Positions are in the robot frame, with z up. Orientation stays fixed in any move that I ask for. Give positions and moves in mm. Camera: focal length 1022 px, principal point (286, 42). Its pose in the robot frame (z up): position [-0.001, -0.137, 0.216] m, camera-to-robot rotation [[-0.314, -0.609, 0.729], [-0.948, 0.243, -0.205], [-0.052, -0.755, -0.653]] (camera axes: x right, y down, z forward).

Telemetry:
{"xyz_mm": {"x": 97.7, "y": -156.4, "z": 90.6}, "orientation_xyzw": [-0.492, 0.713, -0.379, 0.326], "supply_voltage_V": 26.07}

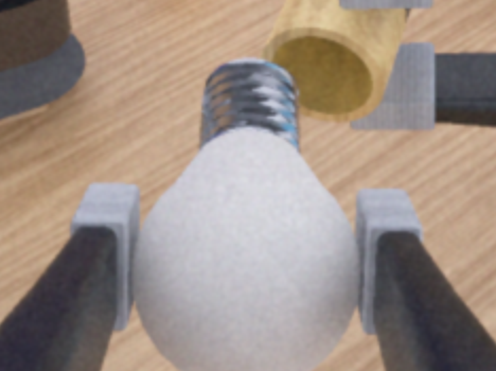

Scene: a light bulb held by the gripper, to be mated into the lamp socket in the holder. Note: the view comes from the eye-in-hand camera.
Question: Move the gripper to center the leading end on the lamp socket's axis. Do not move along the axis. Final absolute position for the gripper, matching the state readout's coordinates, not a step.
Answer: {"x": 90.9, "y": -166.0, "z": 93.2}
